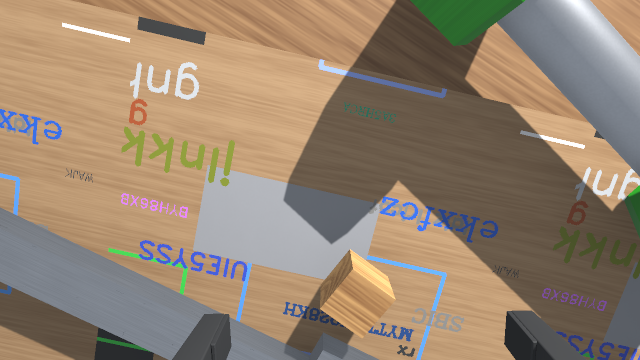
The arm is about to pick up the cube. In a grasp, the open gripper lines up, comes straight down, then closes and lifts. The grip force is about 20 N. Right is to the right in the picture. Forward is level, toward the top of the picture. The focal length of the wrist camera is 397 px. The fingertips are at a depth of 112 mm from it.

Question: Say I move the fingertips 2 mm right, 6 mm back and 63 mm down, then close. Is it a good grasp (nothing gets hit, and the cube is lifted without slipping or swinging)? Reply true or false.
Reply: false

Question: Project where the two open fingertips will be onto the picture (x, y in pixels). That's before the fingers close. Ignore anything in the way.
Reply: [268, 261] and [444, 258]

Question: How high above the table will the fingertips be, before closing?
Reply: 9 mm
